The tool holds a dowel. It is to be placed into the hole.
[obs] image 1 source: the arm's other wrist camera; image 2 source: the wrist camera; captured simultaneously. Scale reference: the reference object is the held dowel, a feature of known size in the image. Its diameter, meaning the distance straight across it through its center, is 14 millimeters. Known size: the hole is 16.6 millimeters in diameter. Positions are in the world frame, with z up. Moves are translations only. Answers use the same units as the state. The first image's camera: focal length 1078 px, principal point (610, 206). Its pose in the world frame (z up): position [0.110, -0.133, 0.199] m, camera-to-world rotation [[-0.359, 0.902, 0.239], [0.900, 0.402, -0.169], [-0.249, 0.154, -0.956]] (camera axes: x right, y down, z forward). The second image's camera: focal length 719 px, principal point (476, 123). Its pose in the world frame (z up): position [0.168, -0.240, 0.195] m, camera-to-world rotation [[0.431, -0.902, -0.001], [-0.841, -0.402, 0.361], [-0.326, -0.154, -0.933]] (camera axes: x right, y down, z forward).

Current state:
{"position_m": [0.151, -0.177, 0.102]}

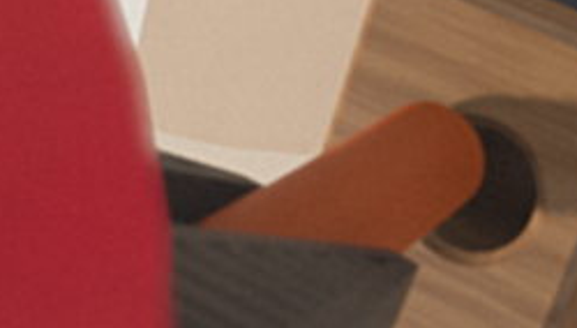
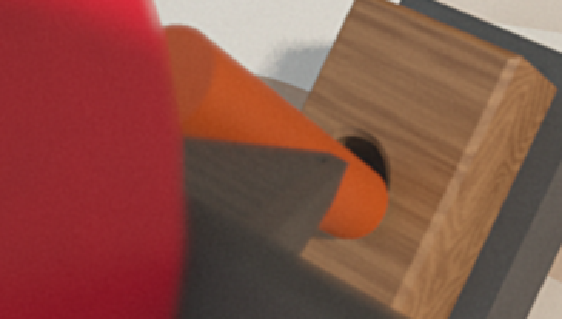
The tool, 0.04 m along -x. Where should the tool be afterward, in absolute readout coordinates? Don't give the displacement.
[0.111, -0.177, 0.102]

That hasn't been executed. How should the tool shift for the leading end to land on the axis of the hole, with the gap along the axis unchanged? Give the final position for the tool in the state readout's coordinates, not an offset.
[0.154, -0.172, 0.102]
